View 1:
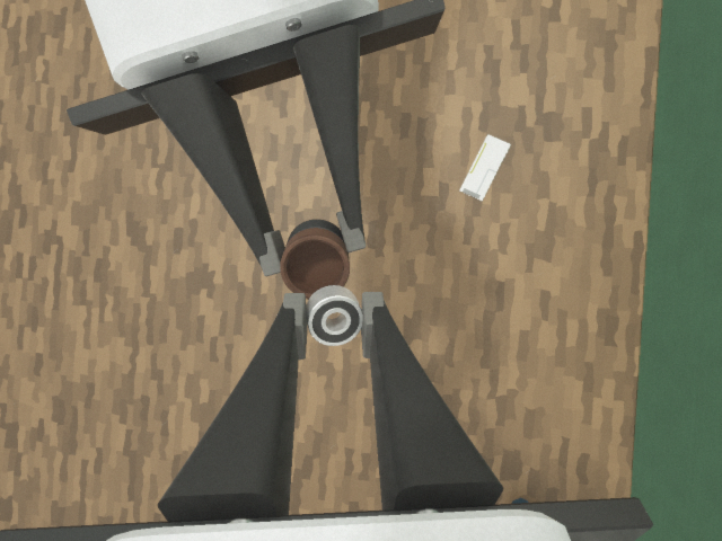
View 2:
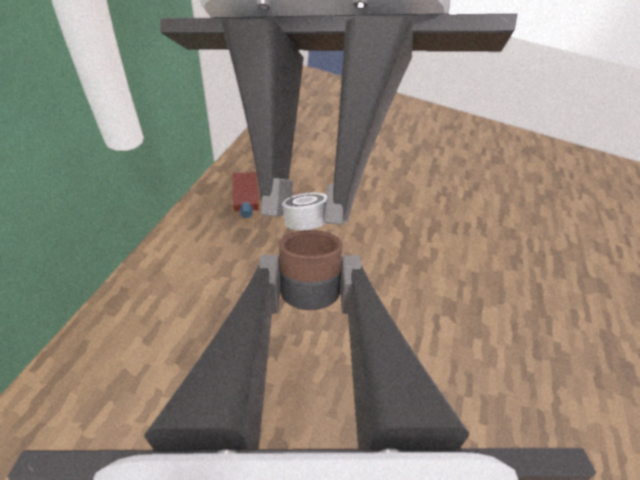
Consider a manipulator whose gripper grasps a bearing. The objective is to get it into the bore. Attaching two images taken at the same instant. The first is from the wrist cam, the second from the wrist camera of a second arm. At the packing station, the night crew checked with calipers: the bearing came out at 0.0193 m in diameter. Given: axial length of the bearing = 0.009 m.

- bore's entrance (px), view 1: (315, 269)
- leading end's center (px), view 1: (332, 309)
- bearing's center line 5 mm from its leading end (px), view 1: (334, 316)
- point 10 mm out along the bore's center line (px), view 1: (314, 280)
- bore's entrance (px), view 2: (310, 242)
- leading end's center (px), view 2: (307, 220)
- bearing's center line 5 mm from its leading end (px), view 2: (306, 209)
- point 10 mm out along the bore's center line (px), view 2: (311, 218)
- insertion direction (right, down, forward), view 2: [-0.02, 0.90, 0.43]
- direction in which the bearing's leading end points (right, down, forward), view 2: [0.12, 0.91, 0.40]
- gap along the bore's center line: 2 mm
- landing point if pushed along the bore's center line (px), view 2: (307, 225)
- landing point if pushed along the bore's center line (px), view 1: (332, 306)
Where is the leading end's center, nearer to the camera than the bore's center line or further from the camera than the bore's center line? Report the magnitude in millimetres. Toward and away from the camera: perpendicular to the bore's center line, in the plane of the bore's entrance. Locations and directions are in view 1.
15 mm further
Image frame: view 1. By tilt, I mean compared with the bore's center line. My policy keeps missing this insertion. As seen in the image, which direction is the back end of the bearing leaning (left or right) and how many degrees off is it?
Right, 8 degrees
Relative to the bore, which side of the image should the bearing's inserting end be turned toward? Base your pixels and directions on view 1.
Right
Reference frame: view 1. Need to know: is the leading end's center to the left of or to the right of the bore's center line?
right
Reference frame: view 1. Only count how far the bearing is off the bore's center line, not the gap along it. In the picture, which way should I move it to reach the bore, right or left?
left
